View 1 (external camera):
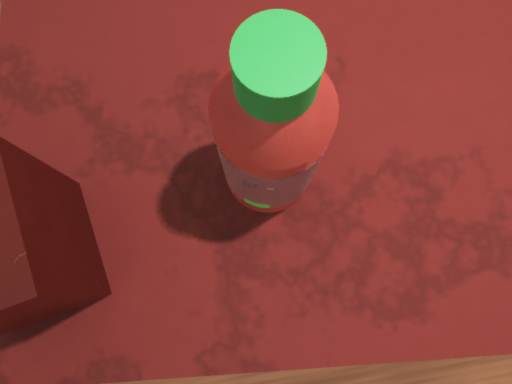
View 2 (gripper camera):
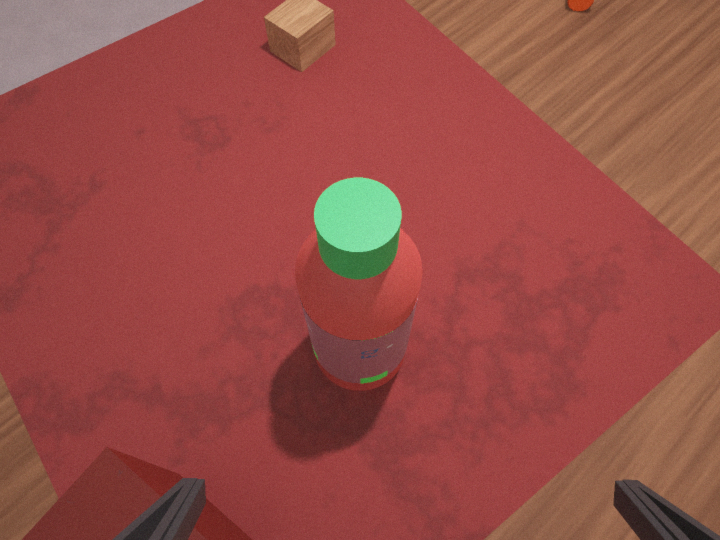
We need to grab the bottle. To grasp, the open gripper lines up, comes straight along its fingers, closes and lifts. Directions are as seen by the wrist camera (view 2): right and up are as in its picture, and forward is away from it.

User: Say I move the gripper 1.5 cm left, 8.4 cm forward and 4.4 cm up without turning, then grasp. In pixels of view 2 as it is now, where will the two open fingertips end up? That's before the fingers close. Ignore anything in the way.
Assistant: (229, 280) and (469, 281)

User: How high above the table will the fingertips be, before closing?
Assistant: 9.6 cm

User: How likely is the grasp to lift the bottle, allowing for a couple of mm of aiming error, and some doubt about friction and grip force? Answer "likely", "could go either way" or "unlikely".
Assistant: unlikely

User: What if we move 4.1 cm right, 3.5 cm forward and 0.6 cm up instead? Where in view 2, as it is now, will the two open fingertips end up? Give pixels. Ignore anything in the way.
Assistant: (385, 421) and (700, 422)
